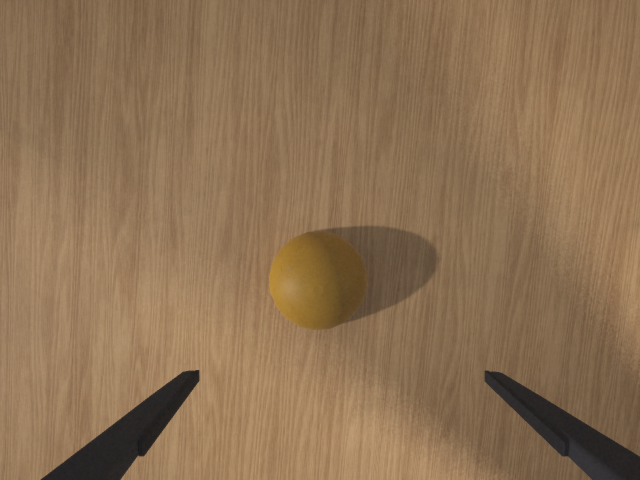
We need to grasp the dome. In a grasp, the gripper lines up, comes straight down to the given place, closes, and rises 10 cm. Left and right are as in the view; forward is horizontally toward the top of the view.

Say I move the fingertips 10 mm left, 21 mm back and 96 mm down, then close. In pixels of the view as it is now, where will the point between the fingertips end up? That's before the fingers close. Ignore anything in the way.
[316, 337]

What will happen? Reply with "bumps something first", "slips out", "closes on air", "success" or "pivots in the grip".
closes on air
